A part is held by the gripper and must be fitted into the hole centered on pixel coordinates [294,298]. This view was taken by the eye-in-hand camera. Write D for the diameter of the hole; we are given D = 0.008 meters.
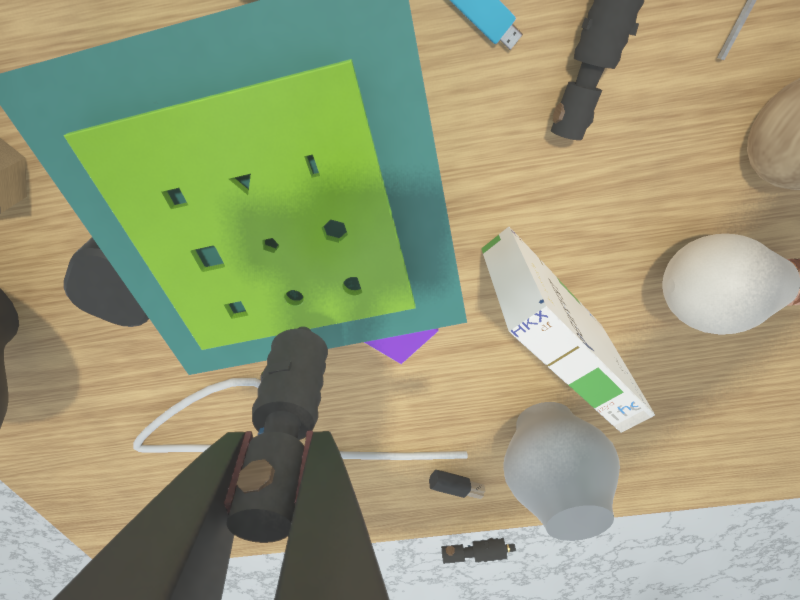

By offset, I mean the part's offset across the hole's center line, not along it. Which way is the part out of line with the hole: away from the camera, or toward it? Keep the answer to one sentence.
It is out of line toward the camera.
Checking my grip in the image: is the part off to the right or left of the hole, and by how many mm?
Right, 7 mm
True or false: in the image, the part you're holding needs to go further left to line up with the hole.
True
